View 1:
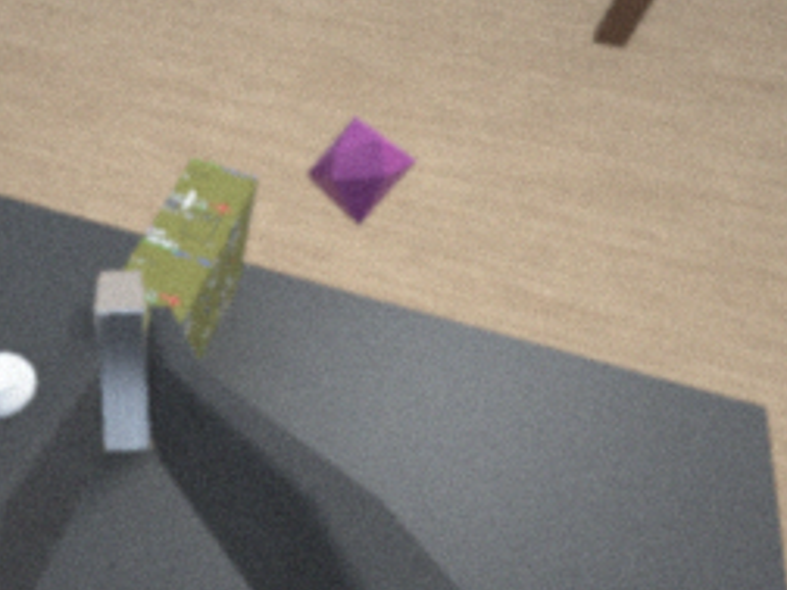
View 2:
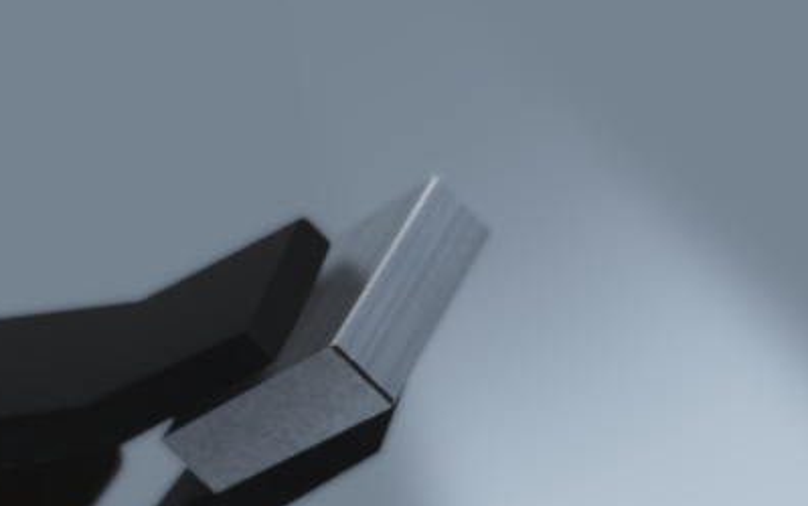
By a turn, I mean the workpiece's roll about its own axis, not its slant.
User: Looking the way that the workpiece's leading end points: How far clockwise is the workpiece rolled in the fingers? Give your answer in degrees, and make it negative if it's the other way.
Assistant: -3.9

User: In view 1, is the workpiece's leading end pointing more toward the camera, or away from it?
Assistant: away

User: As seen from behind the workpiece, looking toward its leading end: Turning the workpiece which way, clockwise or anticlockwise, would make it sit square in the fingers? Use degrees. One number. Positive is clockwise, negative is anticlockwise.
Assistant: 3.9
